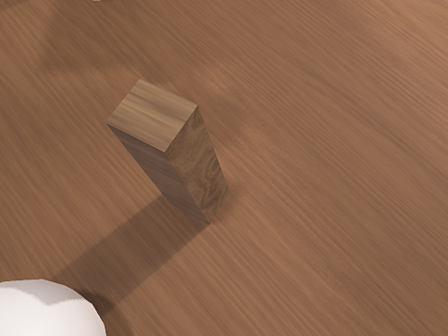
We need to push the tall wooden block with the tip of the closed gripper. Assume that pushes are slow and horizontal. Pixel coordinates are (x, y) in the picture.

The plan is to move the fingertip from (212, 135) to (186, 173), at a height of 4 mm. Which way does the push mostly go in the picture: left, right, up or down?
down

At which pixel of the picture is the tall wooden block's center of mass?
(181, 164)

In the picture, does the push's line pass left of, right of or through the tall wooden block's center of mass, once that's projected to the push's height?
Left of it

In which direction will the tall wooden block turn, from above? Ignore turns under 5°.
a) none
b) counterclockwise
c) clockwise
b
